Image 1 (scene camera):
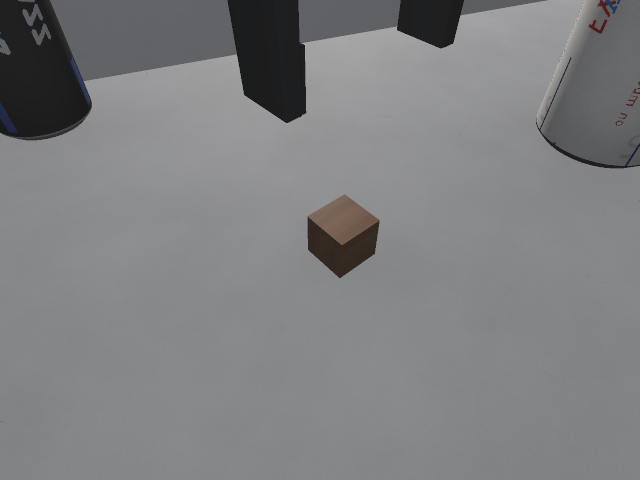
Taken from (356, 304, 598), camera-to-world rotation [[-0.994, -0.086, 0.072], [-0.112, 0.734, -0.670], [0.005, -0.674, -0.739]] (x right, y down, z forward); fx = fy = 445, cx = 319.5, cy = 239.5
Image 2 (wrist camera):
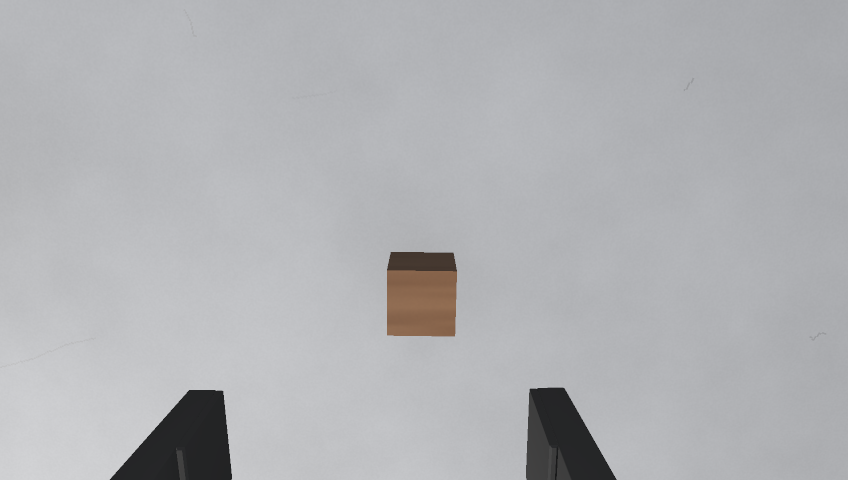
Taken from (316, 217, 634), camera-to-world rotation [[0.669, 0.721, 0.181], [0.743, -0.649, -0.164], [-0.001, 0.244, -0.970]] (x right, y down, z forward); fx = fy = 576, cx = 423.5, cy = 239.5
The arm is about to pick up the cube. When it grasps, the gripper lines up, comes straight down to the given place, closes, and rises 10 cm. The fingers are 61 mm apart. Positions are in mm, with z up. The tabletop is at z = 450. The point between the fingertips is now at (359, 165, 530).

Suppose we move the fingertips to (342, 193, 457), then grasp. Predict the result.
The fingers miss it, and close on air.
